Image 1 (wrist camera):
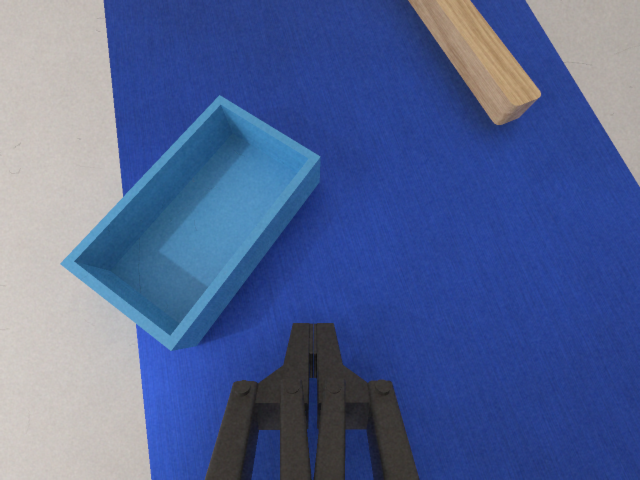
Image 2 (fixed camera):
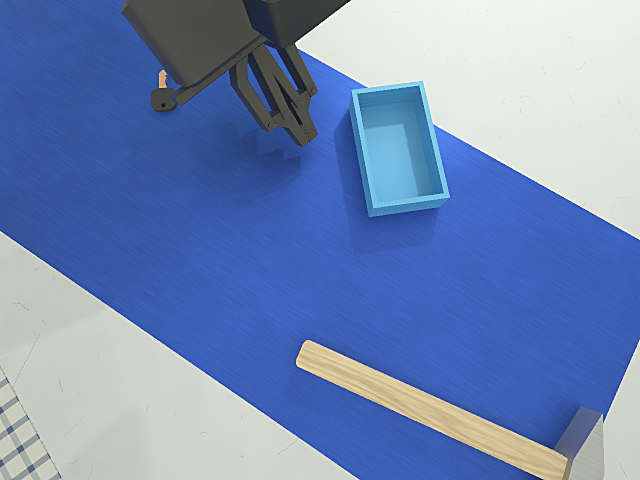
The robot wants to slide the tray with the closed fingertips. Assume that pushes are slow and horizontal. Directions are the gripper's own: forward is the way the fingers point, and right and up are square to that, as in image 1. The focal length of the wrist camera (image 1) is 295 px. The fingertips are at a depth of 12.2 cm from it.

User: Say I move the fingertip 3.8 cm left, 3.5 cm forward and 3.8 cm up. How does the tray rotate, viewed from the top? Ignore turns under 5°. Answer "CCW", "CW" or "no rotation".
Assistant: CCW

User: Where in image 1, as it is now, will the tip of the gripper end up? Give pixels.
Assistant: [230, 216]

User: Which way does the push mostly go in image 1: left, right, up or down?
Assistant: up

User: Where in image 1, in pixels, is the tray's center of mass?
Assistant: [210, 219]

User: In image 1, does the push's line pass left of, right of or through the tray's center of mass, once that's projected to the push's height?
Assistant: Right of it
